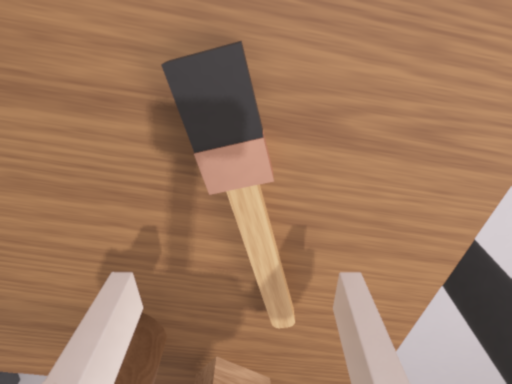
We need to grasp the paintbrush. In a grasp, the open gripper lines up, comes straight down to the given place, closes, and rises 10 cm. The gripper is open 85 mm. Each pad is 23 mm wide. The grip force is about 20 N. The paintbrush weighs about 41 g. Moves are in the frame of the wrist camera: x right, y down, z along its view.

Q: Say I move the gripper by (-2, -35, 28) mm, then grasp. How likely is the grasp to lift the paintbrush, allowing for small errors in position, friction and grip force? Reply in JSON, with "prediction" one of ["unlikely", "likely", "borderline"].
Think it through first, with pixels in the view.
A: Open fingertips: (154, 207) and (317, 207)
Their height above the table: 29 mm
Way in: clear.
Between the pads: nothing. They close 16 mm short of it.
Answer: {"prediction": "unlikely"}

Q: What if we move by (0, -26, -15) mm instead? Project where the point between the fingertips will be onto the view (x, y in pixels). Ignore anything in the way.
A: (234, 235)

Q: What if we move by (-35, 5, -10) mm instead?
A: (146, 312)

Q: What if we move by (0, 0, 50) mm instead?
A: (241, 264)

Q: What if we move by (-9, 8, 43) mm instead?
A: (225, 281)
